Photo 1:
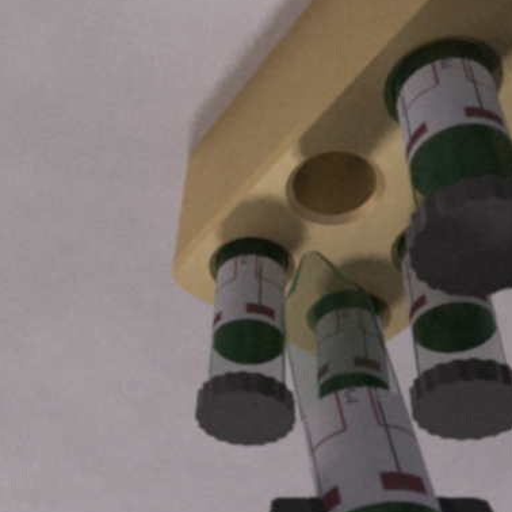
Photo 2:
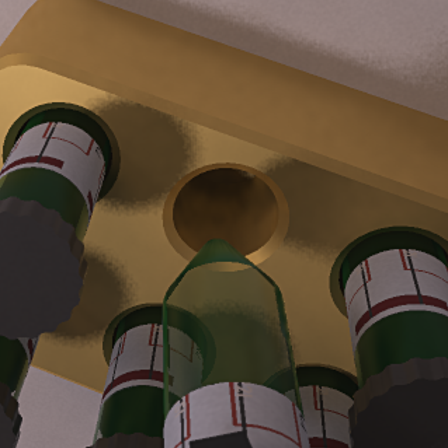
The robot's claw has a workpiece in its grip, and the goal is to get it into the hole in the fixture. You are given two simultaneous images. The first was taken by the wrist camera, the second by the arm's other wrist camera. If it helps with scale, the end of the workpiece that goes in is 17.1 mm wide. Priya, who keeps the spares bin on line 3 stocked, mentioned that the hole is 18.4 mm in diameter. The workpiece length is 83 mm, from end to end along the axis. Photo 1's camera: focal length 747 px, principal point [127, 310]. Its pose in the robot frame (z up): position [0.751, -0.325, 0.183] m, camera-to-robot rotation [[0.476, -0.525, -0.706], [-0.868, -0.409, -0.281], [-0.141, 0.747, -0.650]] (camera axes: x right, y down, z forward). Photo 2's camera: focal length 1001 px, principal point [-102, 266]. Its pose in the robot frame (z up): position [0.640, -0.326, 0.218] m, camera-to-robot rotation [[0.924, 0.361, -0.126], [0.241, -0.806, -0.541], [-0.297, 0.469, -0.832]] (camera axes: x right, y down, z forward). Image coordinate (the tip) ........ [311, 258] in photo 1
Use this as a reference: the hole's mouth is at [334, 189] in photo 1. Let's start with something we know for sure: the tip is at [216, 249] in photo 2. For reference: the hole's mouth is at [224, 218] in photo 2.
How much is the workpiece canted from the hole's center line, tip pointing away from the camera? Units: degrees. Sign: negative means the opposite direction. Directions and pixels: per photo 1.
2
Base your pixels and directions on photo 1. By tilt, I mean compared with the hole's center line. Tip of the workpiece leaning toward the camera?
No
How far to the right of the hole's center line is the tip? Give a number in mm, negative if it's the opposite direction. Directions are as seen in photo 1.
-5.4
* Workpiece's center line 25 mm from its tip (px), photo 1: [335, 349]
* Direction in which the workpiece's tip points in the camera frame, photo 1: [0.00, -0.71, 0.71]
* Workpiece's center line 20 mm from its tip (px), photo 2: [224, 328]
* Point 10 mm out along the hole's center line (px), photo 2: [223, 243]
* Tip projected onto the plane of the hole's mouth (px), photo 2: [220, 191]
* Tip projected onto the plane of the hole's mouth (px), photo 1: [309, 187]
